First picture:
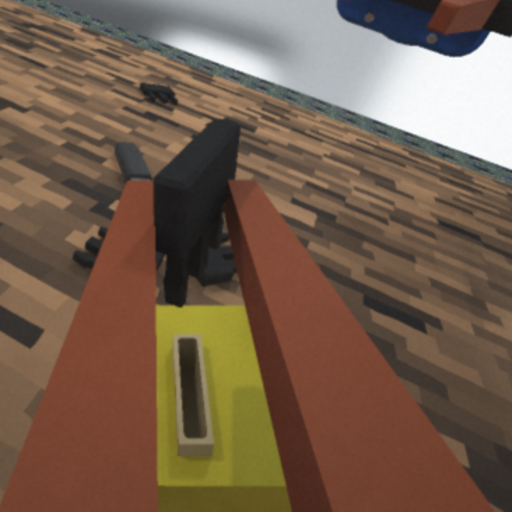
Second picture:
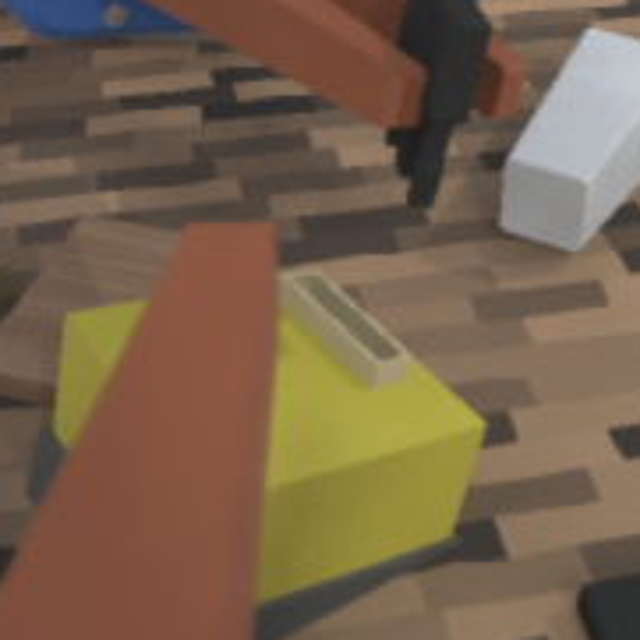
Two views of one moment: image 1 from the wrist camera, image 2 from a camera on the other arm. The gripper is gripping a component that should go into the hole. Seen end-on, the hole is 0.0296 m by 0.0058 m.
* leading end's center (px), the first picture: [195, 270]
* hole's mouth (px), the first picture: [191, 382]
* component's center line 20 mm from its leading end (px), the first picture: [198, 202]
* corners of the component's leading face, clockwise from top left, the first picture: [206, 238], [221, 243], [181, 308], [164, 302]
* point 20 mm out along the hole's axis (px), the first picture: [195, 331]
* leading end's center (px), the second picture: [407, 172]
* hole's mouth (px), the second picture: [345, 314]
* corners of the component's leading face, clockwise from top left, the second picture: [383, 139], [406, 143], [433, 208], [408, 205]
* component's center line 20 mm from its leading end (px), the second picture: [433, 66]
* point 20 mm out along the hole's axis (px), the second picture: [367, 222]
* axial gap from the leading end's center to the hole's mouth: 33.7 mm
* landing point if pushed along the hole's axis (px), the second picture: [367, 334]
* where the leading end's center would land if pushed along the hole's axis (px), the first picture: [188, 360]
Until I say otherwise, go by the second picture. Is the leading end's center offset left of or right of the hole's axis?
right
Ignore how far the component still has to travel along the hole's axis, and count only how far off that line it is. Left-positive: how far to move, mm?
4.8 mm
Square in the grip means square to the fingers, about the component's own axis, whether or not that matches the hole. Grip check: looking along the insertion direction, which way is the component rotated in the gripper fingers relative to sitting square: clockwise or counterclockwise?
Clockwise
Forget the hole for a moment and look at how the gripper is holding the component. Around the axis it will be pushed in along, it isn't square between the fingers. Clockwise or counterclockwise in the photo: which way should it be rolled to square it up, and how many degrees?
counterclockwise, 28 degrees
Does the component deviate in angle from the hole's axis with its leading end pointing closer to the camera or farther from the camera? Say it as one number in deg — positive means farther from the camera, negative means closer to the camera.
-1
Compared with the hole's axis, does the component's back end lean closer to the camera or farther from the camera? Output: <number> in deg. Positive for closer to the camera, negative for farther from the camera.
-1
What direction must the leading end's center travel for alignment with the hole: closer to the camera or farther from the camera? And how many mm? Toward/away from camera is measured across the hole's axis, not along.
4.8 mm farther
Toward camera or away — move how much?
4.8 mm away from the camera.
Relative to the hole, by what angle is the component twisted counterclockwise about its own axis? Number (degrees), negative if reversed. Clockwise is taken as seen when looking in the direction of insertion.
-28
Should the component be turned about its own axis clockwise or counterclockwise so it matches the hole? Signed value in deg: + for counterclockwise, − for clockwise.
+28
